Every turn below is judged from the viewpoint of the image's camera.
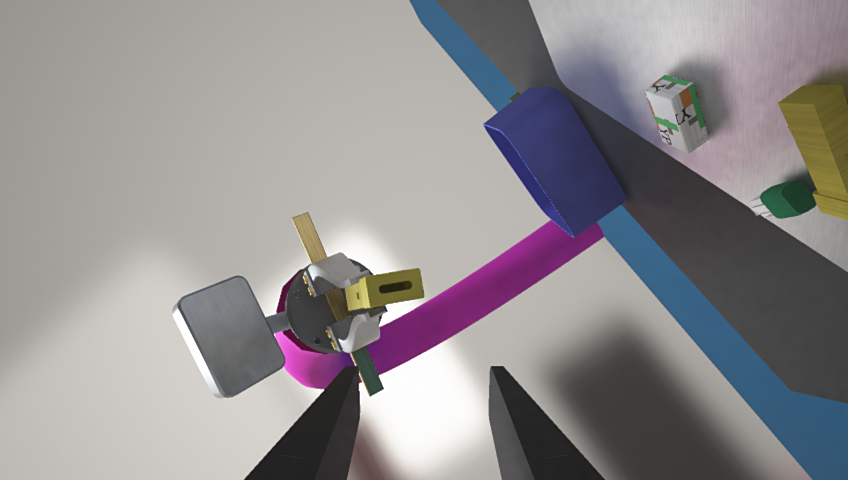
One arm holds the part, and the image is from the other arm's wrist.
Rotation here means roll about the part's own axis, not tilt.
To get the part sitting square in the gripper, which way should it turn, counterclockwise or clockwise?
Counterclockwise
